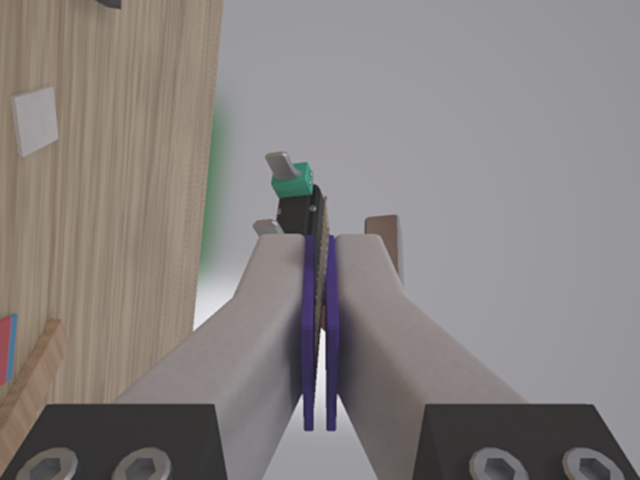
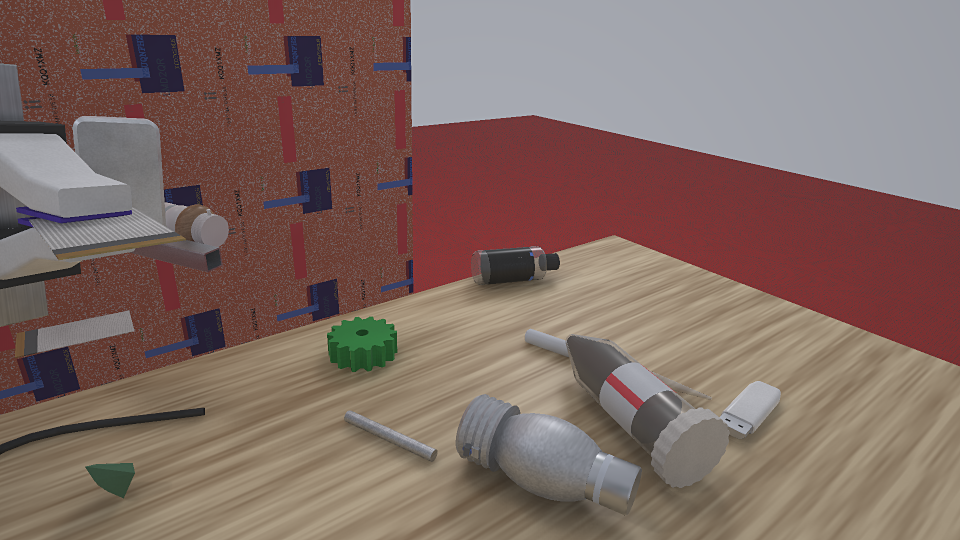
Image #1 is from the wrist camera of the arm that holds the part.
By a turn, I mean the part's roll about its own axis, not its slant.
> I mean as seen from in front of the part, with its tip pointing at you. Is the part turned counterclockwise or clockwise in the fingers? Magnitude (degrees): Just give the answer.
counterclockwise, 5 degrees
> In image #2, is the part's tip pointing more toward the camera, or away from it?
toward
